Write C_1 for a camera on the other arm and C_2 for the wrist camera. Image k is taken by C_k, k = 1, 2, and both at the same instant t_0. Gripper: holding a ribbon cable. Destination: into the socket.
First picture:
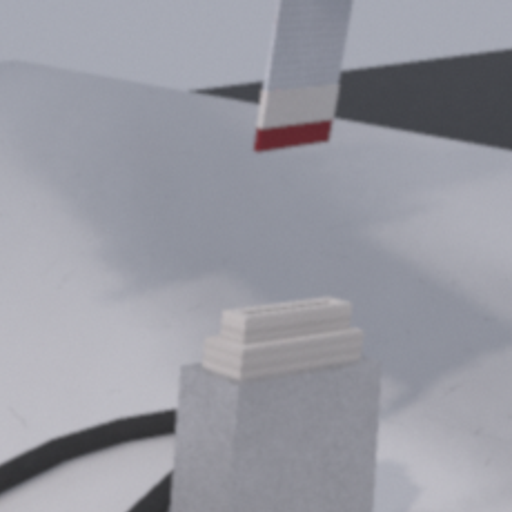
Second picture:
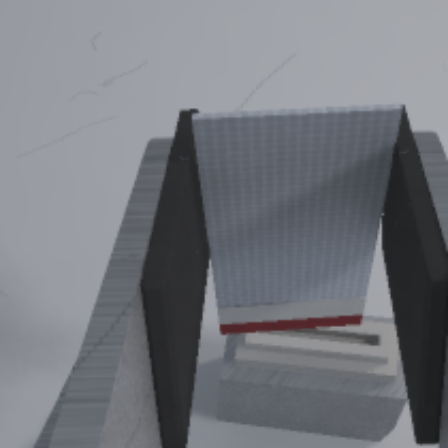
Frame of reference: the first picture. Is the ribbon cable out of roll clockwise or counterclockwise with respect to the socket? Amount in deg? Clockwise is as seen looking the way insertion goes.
counterclockwise, 11°
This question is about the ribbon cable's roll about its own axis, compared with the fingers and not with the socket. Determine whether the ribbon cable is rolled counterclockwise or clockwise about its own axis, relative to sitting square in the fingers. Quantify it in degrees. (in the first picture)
counterclockwise, 3°
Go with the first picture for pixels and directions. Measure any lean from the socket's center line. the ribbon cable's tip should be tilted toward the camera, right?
yes
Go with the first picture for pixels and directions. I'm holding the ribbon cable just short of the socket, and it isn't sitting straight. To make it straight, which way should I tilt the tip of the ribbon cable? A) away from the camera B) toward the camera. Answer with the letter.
B
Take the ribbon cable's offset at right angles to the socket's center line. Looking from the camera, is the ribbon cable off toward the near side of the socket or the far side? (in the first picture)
Far side
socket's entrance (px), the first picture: [288, 306]
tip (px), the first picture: [292, 146]
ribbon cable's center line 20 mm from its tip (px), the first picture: [311, 25]
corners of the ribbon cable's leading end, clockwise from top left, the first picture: [253, 151], [323, 140], [329, 141], [258, 152]
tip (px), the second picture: [291, 326]
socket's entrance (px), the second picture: [318, 333]
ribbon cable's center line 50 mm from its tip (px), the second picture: [296, 147]
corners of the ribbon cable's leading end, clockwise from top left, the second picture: [220, 327], [360, 317], [361, 324], [220, 334]
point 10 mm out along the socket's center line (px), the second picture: [319, 317]
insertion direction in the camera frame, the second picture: [-0.02, 0.50, 0.87]
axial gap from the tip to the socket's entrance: 27 mm
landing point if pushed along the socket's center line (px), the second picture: [293, 369]
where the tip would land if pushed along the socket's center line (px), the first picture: [277, 297]
